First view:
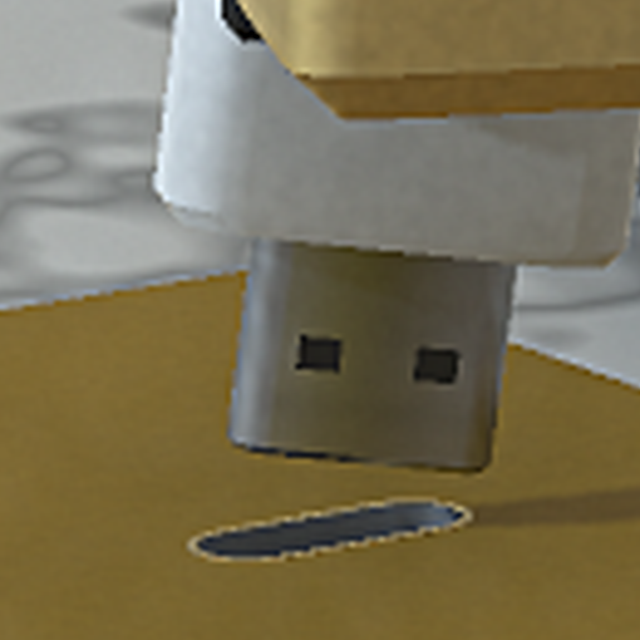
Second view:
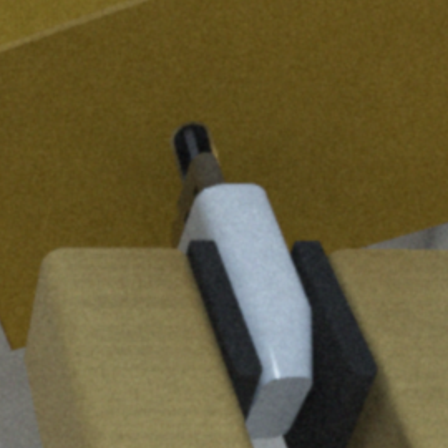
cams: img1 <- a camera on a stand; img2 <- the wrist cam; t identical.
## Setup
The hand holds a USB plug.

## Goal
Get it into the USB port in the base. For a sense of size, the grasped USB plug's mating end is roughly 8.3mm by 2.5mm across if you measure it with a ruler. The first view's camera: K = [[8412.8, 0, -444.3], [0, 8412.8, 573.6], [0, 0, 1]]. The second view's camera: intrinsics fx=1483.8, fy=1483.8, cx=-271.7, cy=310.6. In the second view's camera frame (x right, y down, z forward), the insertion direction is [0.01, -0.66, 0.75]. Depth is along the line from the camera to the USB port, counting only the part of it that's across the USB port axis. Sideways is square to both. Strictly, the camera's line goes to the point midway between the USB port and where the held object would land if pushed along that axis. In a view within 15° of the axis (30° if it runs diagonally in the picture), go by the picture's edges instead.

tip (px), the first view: (357,458)
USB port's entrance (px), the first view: (330,531)
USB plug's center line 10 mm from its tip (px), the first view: (400,139)
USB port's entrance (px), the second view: (196,159)
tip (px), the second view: (195,181)
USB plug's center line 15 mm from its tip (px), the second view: (236,297)
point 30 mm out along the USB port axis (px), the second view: (277,369)
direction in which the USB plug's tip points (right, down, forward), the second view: [-0.05, -0.77, 0.64]
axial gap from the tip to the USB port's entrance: 2.4 mm
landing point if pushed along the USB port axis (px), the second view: (190,166)
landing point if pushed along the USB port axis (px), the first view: (358,533)
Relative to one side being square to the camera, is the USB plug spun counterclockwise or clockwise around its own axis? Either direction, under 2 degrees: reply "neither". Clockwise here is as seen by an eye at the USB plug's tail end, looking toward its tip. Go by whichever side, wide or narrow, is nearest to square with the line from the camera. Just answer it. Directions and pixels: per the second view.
clockwise
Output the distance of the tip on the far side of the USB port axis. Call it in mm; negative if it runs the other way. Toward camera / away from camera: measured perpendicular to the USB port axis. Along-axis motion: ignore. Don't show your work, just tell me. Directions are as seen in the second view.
0.5
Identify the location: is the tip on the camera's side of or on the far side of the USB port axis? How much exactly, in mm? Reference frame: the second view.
0.5 mm to the far side
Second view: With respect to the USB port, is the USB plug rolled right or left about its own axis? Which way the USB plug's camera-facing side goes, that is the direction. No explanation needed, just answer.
right
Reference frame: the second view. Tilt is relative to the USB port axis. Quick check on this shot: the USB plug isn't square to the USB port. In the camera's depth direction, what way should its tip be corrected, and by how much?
Away from the camera, 9°
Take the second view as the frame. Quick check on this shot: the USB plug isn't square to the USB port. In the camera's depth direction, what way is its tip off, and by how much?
Toward the camera, 9°
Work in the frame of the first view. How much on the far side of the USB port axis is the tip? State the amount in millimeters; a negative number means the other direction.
-0.3
